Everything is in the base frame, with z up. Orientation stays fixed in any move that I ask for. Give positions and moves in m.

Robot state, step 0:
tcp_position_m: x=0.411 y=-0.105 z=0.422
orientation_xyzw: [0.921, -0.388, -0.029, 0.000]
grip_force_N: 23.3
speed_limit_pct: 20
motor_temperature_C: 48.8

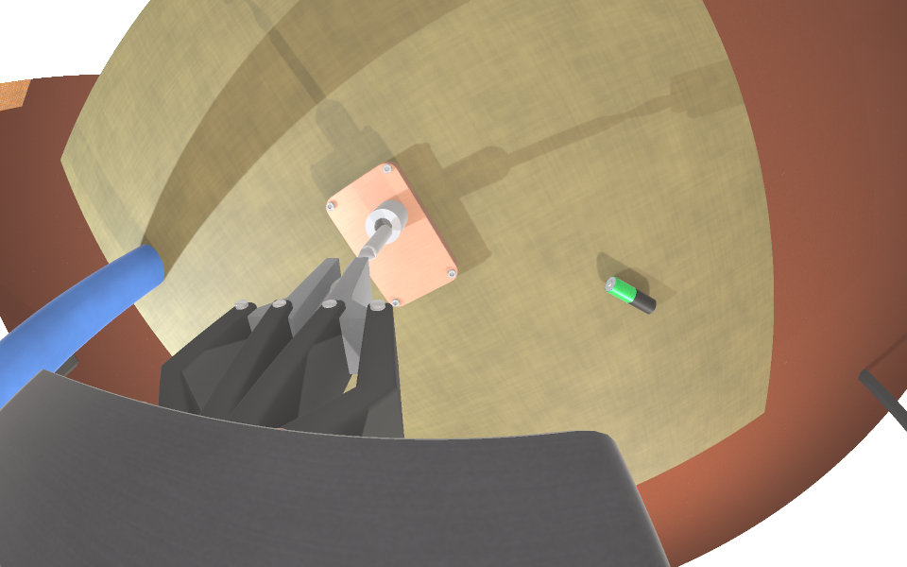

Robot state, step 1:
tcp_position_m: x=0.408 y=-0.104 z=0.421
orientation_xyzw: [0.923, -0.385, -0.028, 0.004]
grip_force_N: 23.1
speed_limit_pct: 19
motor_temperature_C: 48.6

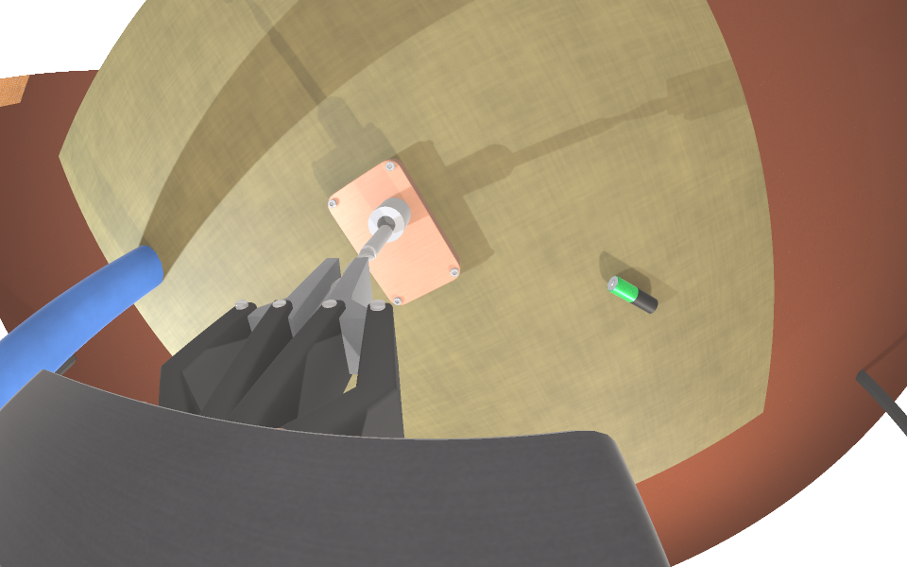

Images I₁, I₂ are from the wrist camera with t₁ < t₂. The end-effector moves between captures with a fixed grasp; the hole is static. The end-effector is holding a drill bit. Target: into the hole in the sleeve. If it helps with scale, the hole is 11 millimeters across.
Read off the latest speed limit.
19%
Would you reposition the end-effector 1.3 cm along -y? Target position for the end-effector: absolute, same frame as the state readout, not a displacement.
x=0.408 y=-0.117 z=0.421
